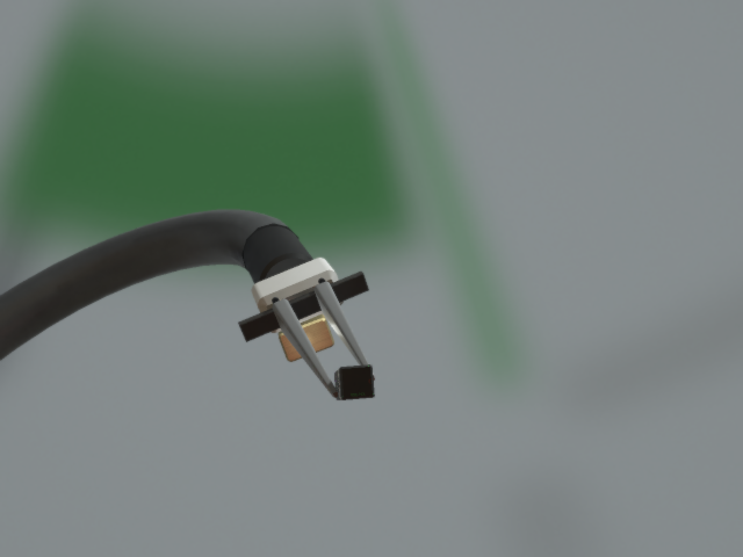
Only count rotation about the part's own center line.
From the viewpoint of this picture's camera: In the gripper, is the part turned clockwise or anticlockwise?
Clockwise
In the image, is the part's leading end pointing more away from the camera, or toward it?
Toward
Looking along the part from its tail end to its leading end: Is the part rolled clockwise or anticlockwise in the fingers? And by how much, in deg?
Anticlockwise, 19°
